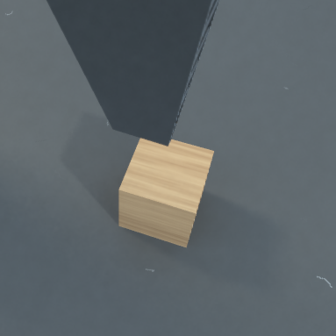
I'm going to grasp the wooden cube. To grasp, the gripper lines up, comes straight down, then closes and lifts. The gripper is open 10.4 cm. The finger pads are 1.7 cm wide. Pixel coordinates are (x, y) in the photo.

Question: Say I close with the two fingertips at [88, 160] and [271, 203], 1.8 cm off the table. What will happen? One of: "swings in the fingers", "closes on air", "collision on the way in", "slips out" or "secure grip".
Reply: secure grip
